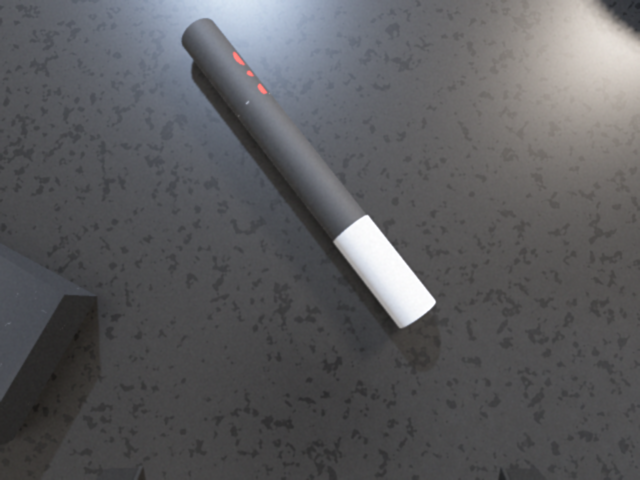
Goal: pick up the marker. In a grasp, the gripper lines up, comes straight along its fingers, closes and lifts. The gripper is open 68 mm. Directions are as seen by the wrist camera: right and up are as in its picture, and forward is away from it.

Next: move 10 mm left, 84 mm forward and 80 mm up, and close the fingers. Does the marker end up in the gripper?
No.
